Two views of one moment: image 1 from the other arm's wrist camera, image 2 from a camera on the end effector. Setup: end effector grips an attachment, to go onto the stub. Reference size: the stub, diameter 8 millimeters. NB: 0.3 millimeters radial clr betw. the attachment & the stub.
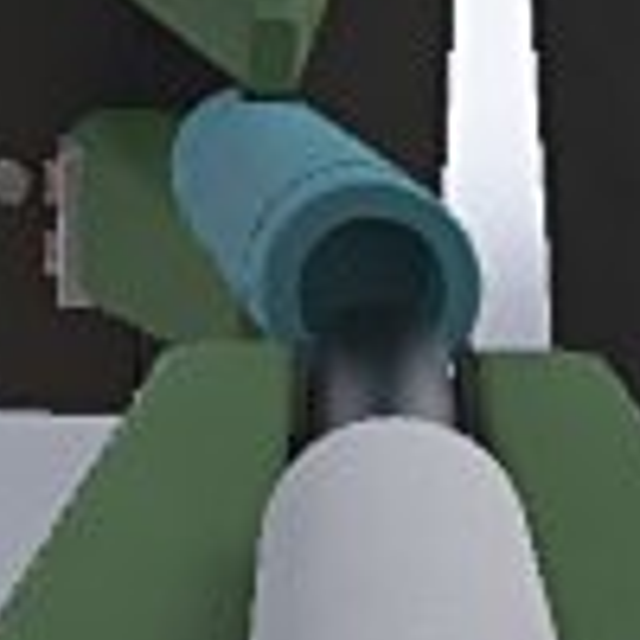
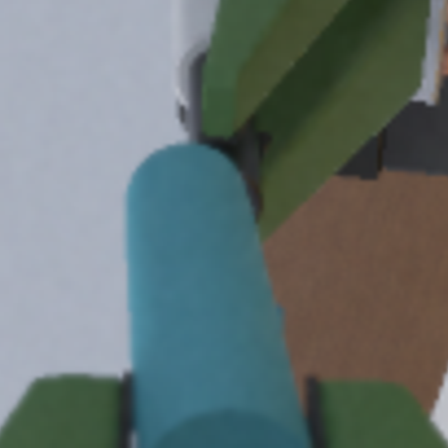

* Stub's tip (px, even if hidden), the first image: (379, 367)
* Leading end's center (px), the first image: (371, 291)
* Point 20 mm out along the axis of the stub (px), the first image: (374, 309)
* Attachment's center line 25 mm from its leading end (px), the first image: (323, 242)
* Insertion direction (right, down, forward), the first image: [-0.02, 0.26, -0.96]
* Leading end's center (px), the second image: (186, 202)
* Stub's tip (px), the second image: (225, 206)
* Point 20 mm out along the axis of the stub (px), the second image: (228, 282)
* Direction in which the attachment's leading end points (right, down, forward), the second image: [-0.03, -0.43, 0.90]
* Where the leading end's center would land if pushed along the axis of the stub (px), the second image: (186, 199)
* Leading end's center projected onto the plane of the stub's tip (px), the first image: (372, 294)

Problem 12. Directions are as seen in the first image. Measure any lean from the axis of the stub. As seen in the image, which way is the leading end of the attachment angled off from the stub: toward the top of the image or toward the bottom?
top

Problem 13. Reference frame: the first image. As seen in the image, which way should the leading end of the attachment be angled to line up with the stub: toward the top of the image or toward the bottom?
bottom

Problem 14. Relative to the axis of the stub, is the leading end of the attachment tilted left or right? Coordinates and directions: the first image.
Right

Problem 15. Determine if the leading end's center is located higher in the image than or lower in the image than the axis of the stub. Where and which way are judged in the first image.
Higher

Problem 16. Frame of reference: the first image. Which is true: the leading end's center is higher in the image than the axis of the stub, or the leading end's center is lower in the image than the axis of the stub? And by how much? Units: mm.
Higher, 4.2 mm

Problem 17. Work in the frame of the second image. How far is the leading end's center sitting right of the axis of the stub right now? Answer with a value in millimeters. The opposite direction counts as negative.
-4.1

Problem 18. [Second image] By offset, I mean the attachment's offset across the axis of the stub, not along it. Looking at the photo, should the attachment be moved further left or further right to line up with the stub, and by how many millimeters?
Further right, 4.1 mm
